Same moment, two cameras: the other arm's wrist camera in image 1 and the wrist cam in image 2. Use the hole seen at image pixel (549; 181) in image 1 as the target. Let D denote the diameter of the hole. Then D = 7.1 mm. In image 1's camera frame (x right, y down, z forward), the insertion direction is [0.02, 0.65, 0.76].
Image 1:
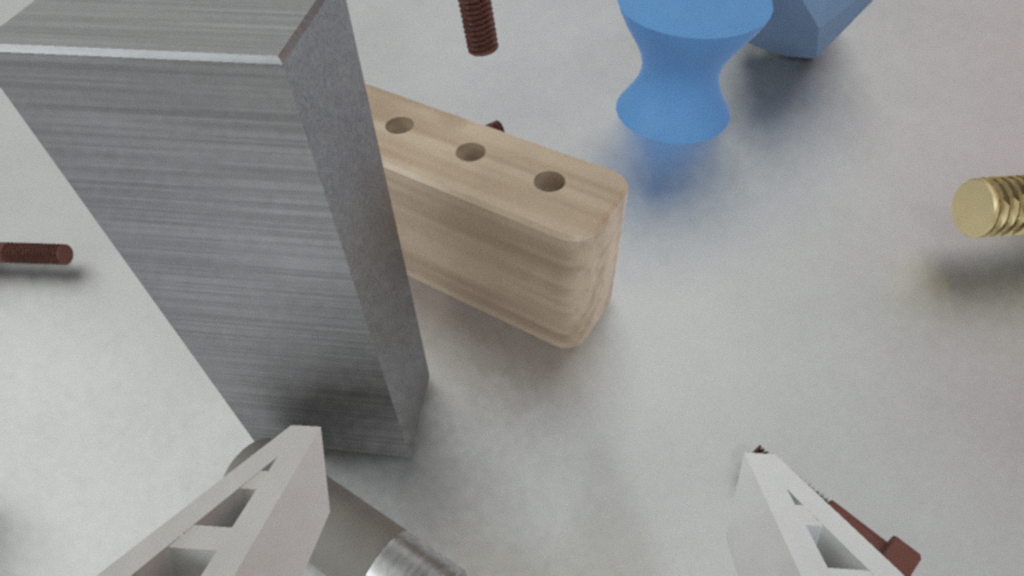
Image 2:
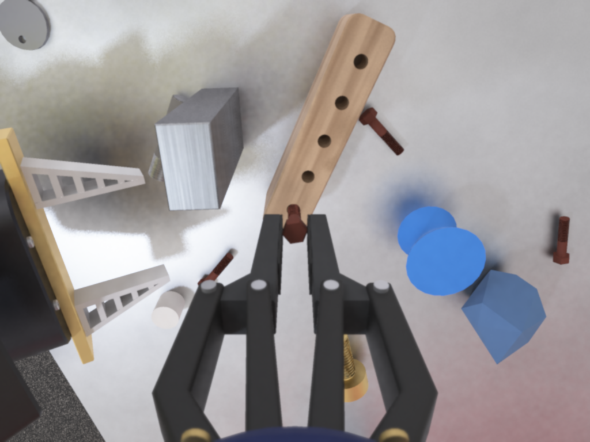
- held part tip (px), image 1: (483, 49)
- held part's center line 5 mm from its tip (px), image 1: (478, 23)
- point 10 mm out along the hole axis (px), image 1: (550, 143)
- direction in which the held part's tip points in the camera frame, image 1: [0.13, 0.66, 0.74]
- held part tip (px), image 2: (294, 209)
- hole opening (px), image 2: (292, 209)
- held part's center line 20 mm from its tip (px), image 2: (294, 222)
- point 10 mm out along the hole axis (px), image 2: (292, 217)
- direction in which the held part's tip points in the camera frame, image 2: [-0.01, -0.31, 0.95]
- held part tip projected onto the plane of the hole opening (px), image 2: (293, 187)
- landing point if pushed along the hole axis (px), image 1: (490, 175)
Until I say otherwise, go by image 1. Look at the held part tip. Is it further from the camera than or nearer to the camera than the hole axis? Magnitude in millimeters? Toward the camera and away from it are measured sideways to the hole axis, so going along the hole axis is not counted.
further, 3 mm
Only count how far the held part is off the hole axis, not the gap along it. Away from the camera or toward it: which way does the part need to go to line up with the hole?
toward
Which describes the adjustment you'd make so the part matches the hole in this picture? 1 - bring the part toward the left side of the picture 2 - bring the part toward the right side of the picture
2
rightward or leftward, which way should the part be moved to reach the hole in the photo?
rightward
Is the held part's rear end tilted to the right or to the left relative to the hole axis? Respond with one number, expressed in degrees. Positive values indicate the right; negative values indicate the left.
-6.5
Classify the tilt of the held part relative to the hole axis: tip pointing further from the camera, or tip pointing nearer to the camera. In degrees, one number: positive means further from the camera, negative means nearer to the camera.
-1.5
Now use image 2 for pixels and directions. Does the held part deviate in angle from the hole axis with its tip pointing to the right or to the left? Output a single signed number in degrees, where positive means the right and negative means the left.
-0.5
